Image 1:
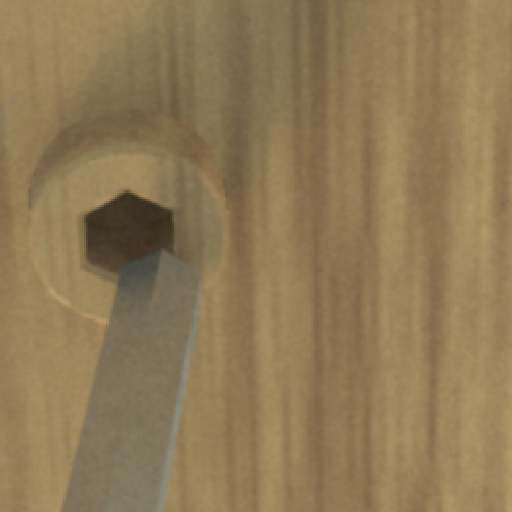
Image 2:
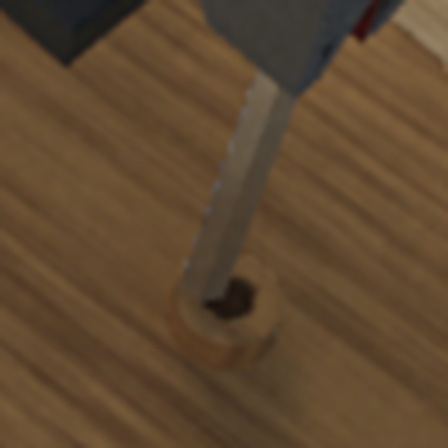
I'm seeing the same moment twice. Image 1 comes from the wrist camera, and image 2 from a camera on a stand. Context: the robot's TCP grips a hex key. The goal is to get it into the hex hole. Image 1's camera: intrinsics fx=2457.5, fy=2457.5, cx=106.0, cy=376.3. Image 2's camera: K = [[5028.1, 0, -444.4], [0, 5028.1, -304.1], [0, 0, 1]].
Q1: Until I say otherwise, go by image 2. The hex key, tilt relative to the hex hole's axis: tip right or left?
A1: Left
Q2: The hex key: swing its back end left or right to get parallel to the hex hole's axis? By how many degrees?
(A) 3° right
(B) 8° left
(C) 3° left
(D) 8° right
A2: C
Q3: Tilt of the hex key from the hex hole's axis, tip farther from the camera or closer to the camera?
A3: Closer
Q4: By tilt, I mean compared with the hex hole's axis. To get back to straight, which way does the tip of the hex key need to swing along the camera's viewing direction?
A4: Away from the camera
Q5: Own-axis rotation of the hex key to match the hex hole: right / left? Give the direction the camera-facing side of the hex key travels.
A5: Right
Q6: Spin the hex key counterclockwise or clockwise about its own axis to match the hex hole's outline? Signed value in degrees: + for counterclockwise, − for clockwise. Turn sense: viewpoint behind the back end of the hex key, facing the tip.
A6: 4
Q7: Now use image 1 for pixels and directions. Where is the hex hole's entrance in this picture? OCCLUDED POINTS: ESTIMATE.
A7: (129, 239)
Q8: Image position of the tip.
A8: (161, 287)
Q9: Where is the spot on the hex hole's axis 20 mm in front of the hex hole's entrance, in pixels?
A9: (139, 405)
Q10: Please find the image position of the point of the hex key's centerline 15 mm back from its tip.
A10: (133, 416)
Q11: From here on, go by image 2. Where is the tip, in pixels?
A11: (203, 283)
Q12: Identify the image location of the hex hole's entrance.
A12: (229, 295)
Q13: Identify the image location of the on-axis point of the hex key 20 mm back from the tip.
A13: (246, 168)
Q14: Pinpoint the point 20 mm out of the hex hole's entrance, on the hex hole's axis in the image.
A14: (259, 196)
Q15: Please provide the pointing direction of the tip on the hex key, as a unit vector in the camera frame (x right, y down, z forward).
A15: [-0.14, 0.70, 0.70]
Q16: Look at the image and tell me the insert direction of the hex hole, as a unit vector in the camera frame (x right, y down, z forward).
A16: [-0.06, 0.62, 0.78]
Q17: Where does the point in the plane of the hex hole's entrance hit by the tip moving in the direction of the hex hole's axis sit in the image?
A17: (201, 291)
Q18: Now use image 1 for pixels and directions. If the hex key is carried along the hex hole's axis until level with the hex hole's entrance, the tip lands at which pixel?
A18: (160, 275)
